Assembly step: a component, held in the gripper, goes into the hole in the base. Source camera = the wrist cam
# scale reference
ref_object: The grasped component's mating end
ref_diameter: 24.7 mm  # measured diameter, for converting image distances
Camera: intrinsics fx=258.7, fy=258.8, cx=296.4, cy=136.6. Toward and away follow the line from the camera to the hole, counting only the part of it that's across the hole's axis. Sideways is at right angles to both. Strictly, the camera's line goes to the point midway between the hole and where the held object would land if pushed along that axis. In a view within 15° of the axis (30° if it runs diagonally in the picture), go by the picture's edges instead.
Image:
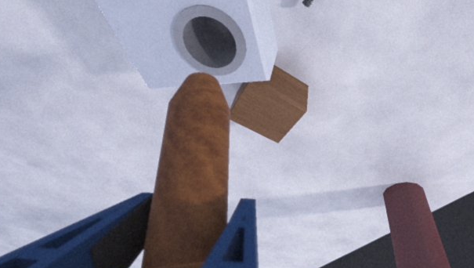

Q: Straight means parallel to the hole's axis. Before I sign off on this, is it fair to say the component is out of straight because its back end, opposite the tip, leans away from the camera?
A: Yes

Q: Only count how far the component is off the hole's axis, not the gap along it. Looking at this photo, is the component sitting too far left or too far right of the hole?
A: It's sitting too far right.

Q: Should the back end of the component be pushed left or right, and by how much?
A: Left, 18°

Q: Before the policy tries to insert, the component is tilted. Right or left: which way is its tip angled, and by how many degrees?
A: Left, 18 degrees
